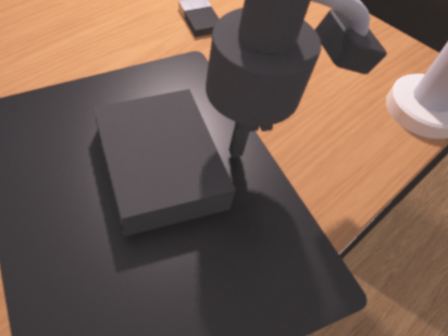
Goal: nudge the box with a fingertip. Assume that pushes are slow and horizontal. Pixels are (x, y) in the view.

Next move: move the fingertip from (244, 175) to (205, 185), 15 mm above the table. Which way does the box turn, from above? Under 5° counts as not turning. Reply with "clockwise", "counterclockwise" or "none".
clockwise
